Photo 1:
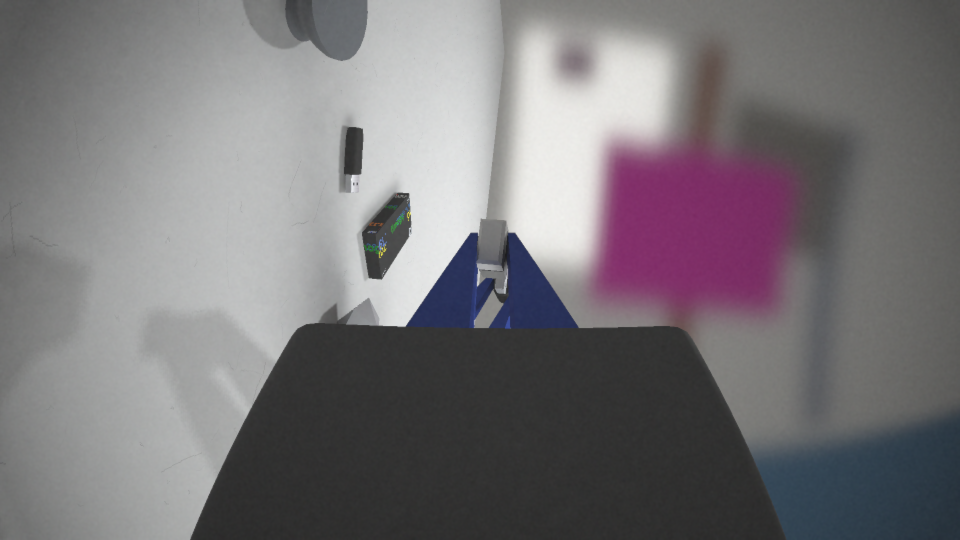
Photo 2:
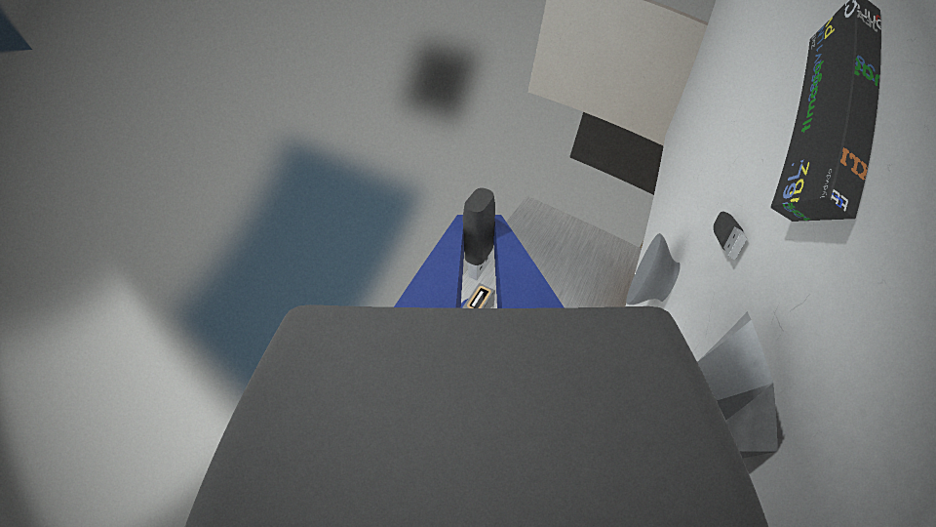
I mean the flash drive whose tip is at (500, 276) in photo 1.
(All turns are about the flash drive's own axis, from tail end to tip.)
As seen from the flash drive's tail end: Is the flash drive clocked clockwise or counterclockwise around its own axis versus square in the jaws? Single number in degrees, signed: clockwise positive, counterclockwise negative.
29.0
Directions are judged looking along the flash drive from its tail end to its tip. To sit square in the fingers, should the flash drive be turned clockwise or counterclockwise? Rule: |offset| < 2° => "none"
Counterclockwise
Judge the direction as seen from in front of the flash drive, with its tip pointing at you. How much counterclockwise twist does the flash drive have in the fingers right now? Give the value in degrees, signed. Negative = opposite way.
29.0
